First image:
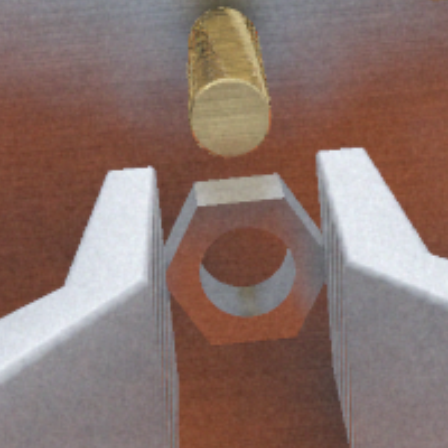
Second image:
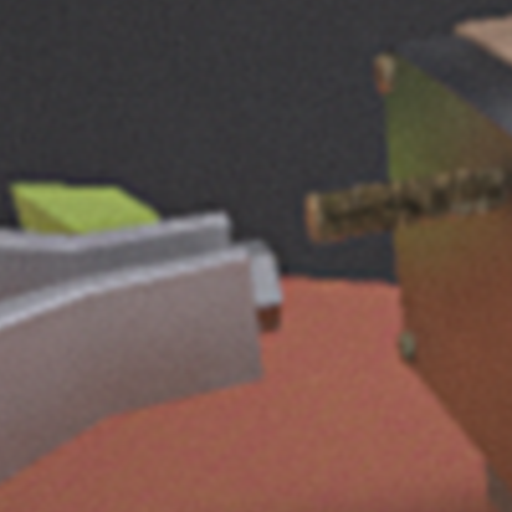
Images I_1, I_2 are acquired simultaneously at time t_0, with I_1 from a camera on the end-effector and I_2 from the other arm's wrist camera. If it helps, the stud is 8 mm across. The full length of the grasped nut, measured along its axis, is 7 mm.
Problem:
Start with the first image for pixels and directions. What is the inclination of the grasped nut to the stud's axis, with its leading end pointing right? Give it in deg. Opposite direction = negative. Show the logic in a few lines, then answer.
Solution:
Leading end at (242, 244)
10 mm back along its center line: (250, 286)
If it were straight, that would be at (246, 286)
The difference has a component of 3.8 px right
At about 11.94 px/mm, that's 3.8 / 11.94 = 0.3 mm
Its rear end leans asin(0.3 / 10) = 2° that way, so its leading end points left
Answer: -2
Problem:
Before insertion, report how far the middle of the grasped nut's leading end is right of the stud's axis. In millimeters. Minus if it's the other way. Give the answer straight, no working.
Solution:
0.0
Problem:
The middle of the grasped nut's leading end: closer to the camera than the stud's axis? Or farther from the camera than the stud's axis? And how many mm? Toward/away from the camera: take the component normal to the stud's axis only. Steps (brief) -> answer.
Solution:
The first image: leading end at (242, 244), stud at (230, 118)
The second image: leading end at (271, 284), stud at (311, 219)
Let g be the gap along the axis, d the offset away from the first image's camera, and s the offset to the right in the first image
s ≈ 0.0 mm
In the first image it looks 11.3 mm out along the axis: 0.28 g + 0.96 d = 11.3
In the second image it looks 8.2 mm out along the axis: 0.98 g + 0.07 d - 0.19 s = 8.2
Solving: g = 7.7 mm, d = 9.5 mm
Answer: farther, 9.5 mm
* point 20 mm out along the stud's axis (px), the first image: (236, 187)
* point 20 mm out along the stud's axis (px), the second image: (189, 241)
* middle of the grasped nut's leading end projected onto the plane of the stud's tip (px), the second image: (317, 276)
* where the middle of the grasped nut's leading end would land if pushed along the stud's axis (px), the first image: (239, 215)
